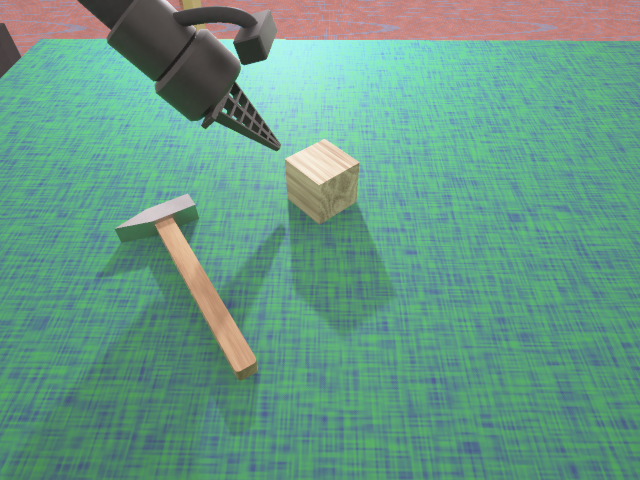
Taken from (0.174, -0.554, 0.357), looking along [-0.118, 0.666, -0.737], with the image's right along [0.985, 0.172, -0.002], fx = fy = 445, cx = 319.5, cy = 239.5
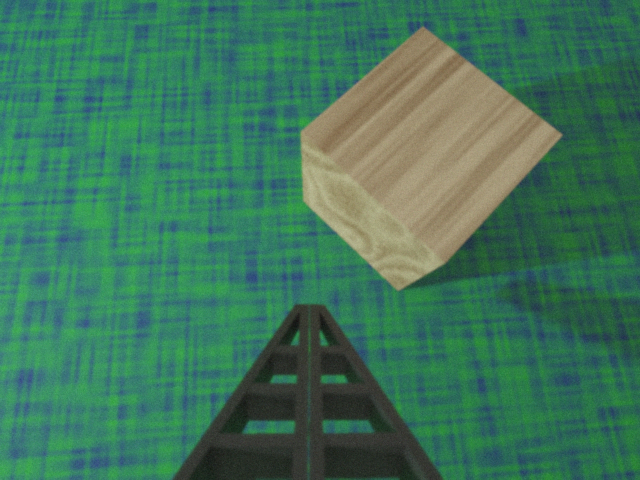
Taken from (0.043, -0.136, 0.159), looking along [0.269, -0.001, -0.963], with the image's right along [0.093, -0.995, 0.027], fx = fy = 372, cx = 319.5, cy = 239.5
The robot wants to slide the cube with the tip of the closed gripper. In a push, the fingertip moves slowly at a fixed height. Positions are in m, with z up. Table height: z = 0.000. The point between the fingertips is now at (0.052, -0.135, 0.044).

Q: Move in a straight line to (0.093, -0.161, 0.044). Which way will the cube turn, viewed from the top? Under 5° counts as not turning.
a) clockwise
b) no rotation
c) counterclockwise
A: b

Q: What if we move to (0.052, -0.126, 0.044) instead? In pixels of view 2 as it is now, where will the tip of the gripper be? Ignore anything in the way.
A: (279, 309)

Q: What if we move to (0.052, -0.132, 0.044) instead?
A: (299, 311)
